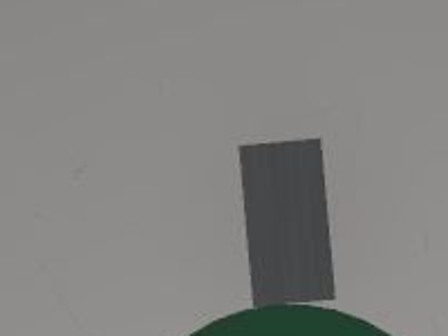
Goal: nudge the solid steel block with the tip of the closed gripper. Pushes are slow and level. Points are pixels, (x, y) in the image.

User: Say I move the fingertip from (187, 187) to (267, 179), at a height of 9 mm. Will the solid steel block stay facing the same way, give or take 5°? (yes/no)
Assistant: no
